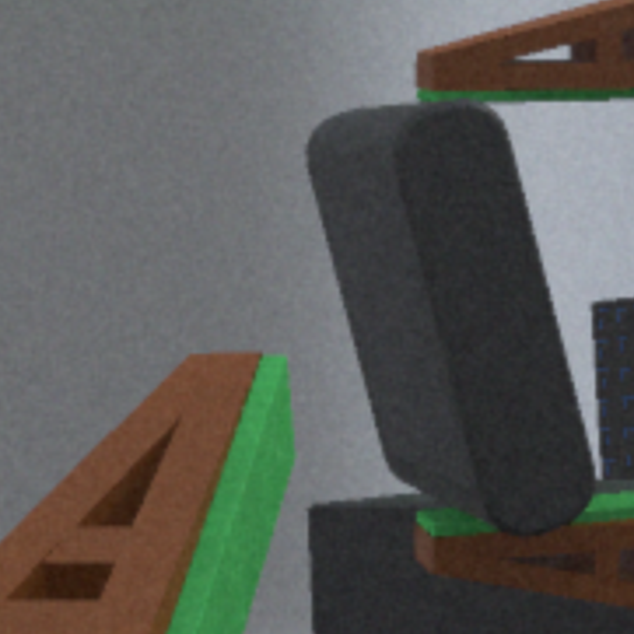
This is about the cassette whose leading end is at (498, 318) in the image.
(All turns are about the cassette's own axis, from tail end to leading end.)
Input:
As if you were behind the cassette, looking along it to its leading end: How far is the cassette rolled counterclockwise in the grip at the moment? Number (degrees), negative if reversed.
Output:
-14
